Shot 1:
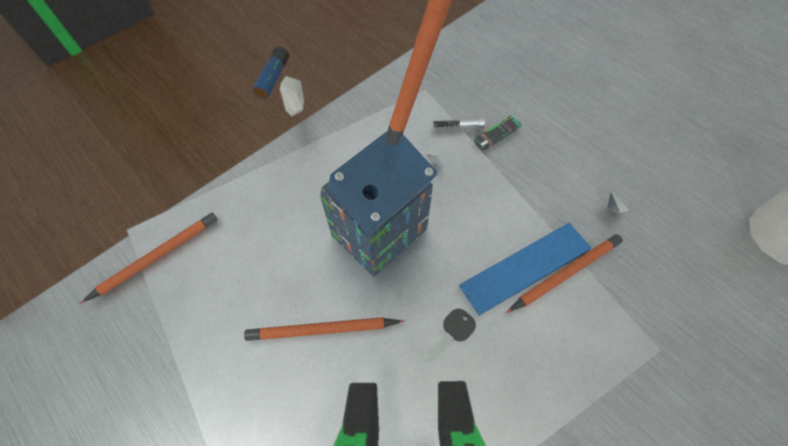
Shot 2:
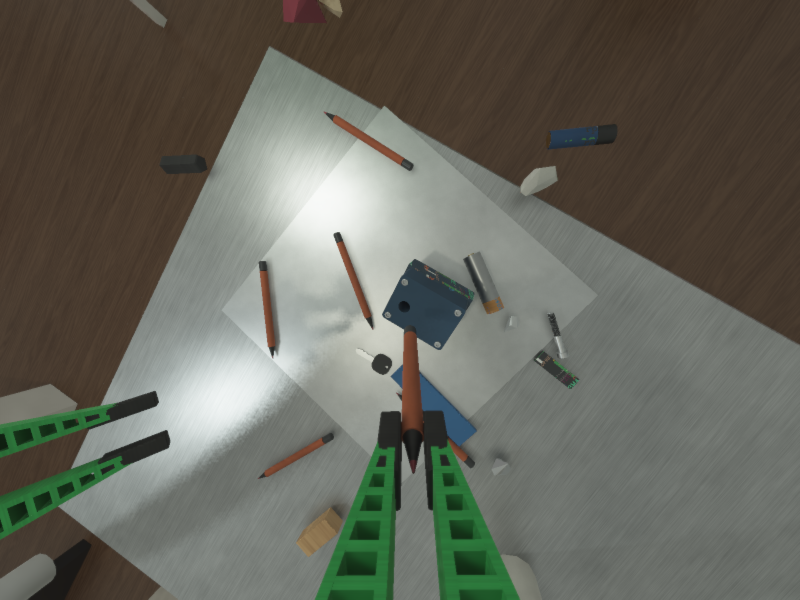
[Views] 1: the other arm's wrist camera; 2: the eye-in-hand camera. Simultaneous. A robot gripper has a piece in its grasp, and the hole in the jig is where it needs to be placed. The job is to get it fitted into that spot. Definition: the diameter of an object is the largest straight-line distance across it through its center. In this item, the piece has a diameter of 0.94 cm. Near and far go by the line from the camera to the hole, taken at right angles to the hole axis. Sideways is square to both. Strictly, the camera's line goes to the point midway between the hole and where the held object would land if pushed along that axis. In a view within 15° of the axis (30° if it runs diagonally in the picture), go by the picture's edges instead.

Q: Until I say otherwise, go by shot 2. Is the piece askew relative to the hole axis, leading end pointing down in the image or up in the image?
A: Down
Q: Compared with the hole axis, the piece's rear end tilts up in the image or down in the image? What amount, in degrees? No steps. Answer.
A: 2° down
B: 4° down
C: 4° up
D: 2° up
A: C
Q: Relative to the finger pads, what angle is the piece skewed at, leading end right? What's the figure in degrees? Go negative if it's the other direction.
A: 0
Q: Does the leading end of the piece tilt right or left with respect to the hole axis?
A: Left
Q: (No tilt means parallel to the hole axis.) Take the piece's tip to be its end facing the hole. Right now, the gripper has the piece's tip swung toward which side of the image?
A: Left
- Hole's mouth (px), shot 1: x=370, y=192
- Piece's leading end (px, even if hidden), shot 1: x=392, y=140
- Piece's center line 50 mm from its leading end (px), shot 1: x=415, y=73
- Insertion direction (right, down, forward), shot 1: [-0.21, 0.26, 0.94]
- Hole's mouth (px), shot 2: x=404, y=306
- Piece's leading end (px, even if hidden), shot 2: x=410, y=330
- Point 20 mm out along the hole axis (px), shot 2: x=397, y=315
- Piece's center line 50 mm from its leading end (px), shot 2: x=410, y=362
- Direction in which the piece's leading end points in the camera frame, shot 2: [0.01, -0.29, 0.96]
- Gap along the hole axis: 45.8 mm
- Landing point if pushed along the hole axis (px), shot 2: x=424, y=308
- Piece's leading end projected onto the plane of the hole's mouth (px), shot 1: x=378, y=169
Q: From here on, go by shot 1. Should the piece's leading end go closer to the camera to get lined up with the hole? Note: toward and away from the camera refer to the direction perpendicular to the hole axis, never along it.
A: Yes
